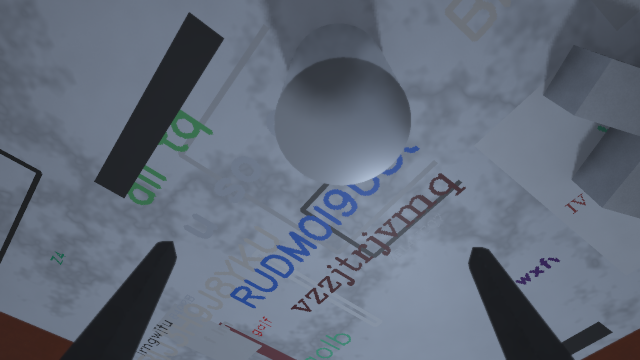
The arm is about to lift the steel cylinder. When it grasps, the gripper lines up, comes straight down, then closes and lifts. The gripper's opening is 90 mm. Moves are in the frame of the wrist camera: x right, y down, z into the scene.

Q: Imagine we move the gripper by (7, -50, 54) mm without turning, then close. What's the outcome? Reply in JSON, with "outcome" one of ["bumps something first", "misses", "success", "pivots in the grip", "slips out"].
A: {"outcome": "success"}
